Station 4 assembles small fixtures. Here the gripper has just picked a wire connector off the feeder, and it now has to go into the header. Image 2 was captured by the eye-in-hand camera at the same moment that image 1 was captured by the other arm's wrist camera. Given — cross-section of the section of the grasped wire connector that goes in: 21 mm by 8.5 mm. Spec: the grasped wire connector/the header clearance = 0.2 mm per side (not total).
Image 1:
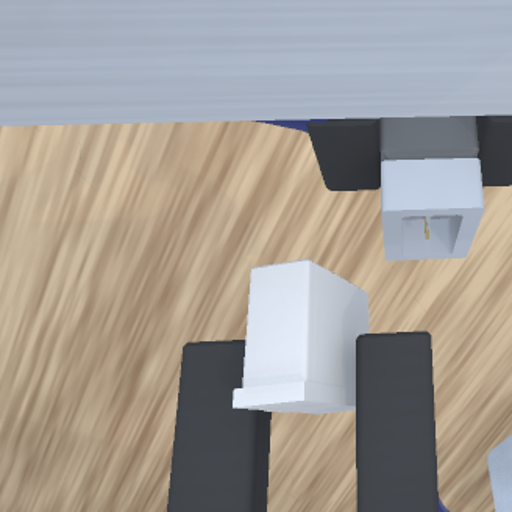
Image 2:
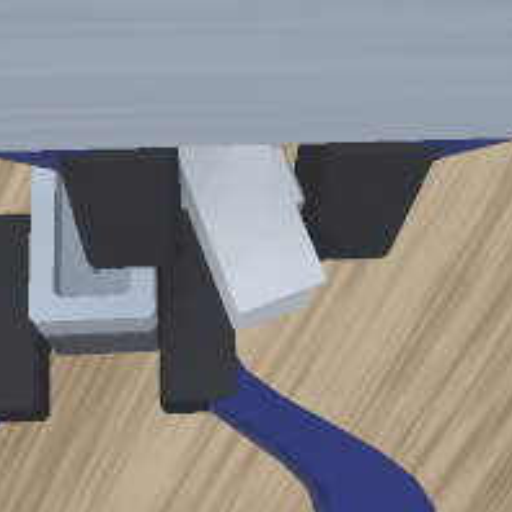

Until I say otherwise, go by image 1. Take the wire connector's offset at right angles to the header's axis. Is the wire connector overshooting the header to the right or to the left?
left
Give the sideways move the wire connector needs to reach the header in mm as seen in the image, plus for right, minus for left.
+17.2 mm
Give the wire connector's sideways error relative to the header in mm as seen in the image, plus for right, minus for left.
-17.2 mm
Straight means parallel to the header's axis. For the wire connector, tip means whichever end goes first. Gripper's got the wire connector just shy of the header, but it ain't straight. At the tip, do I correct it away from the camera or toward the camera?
Toward
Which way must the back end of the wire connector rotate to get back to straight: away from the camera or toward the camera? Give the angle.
Away from the camera, 2°
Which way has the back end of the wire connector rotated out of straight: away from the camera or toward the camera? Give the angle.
Toward the camera, 2°
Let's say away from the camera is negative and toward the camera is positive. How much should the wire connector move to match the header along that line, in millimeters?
-5.6 mm
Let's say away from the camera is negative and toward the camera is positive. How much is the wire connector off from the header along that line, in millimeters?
+5.6 mm
